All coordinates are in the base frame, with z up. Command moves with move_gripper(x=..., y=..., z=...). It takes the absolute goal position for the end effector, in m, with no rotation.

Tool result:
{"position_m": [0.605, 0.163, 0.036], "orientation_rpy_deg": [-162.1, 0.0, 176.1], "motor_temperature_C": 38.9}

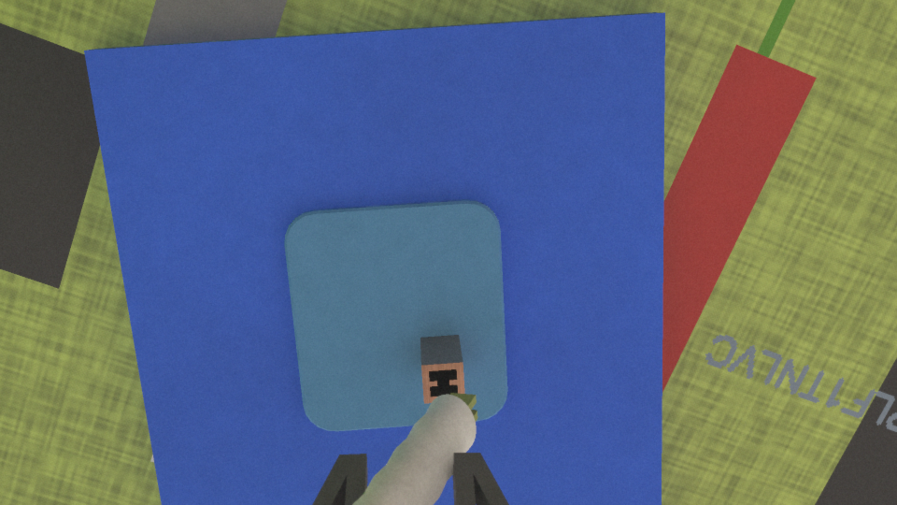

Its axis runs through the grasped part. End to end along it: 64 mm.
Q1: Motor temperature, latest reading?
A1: 38.9 C
